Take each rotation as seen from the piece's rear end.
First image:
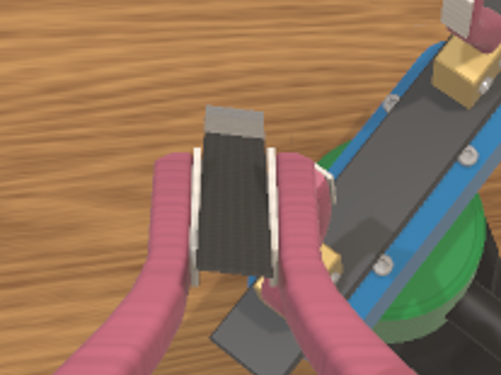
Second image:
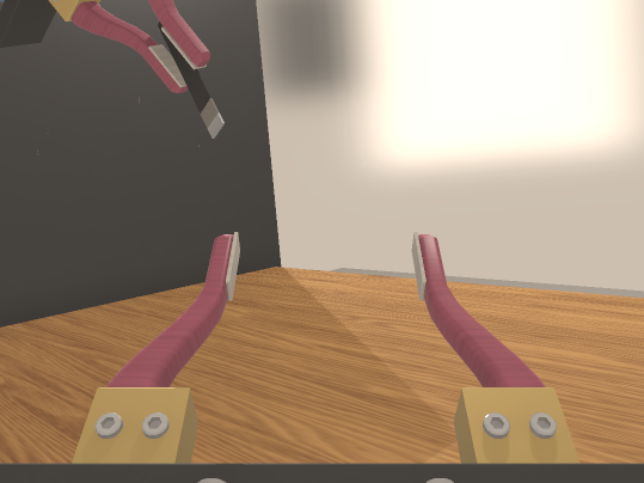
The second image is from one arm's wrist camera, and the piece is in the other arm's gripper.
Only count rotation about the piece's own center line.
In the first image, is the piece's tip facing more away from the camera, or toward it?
away
